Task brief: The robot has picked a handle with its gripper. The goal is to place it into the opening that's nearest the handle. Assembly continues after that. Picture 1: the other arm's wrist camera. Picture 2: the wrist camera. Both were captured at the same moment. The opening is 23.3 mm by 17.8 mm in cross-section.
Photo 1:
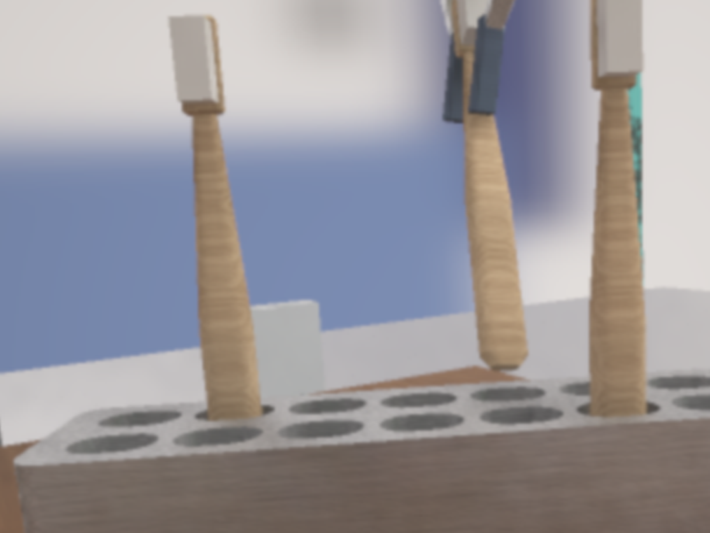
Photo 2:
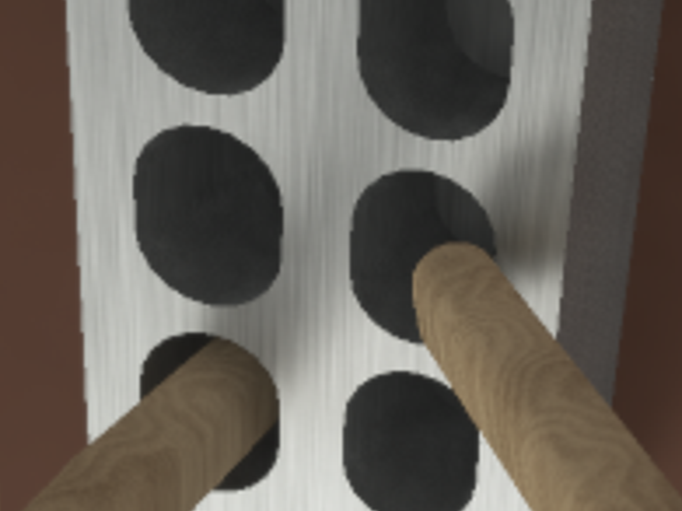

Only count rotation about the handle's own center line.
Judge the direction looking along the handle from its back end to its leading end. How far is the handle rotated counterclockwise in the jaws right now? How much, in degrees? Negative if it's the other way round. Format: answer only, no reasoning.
-2
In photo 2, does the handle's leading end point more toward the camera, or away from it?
Away
